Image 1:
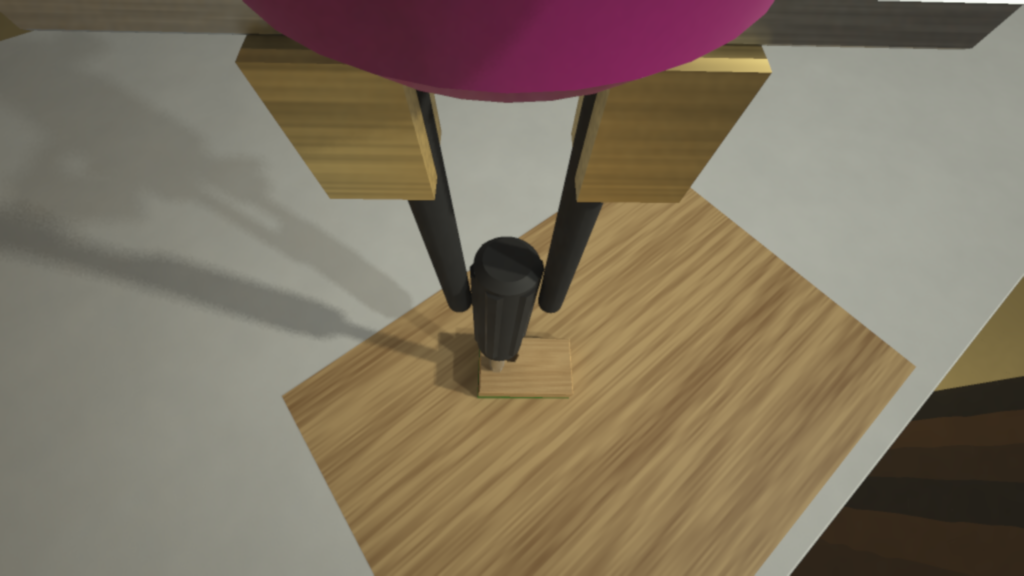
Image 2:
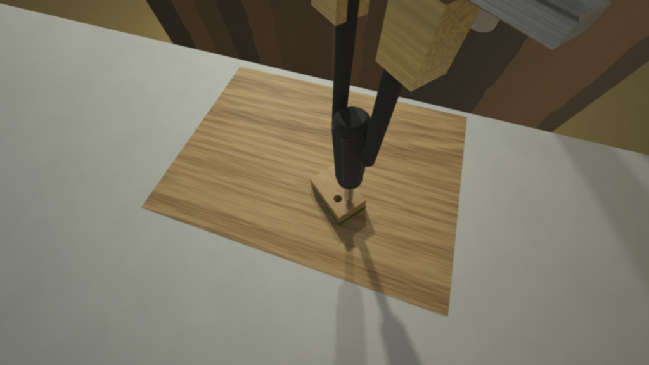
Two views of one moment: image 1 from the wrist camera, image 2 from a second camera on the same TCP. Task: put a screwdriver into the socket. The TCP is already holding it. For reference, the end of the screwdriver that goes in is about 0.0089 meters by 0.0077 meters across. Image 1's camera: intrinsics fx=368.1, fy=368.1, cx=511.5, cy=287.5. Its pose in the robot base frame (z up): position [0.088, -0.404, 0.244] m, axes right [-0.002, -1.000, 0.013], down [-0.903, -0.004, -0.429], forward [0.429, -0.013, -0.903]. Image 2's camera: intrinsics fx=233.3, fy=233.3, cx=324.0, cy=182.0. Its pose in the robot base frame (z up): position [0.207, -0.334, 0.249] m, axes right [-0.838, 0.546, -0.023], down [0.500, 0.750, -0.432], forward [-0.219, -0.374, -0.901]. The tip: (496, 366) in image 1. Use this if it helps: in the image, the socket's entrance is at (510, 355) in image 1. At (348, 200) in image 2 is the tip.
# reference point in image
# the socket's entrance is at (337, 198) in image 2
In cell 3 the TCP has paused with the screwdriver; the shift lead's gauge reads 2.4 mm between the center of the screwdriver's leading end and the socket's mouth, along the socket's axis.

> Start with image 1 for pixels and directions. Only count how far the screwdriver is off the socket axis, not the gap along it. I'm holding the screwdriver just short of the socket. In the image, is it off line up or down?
down

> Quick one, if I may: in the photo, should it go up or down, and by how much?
Up, 7.8 mm

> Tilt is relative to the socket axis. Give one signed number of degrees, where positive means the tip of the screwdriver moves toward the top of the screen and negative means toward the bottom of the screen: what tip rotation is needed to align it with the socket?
1.9

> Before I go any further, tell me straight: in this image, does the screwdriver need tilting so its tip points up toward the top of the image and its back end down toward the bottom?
Yes

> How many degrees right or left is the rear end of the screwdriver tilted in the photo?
2.2° left.
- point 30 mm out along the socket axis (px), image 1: (516, 340)
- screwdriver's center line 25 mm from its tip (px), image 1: (497, 354)
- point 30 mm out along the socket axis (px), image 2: (337, 184)
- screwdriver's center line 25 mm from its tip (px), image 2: (349, 190)
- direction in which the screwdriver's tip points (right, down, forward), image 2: [0.08, 0.46, 0.89]
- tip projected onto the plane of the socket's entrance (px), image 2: (348, 201)
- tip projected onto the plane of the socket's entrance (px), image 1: (496, 367)

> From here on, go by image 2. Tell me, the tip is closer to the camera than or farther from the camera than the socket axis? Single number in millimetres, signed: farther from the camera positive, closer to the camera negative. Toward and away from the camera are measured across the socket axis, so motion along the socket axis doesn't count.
-3.0

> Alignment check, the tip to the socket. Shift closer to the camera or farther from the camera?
farther
